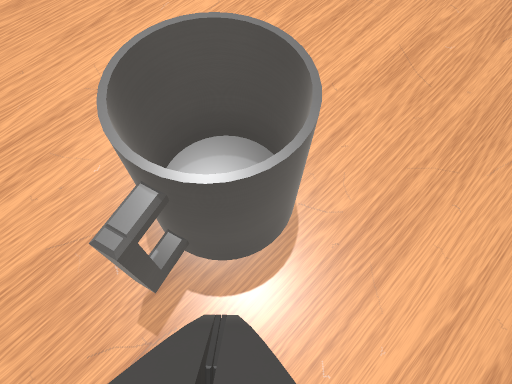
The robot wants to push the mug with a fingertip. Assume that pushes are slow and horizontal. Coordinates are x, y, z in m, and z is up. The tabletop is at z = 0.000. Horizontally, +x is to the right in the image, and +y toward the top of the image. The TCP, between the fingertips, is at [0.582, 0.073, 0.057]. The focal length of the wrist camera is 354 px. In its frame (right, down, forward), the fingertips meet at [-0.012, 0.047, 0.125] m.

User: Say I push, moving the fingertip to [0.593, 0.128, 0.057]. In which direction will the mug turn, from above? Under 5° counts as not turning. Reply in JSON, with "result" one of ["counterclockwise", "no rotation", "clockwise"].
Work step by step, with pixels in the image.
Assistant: The push goes from [221, 323] to [254, 184].
In the image, it goes mostly up.
The center of mass is at [214, 167]. Projected to the push's height, it's at [210, 145].
The push's line passes right of the center of mass.
Pushing up, right of the center of mass, turns it counterclockwise.
Answer: {"result": "counterclockwise"}

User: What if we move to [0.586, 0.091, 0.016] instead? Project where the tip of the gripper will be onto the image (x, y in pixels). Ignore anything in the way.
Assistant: [237, 294]
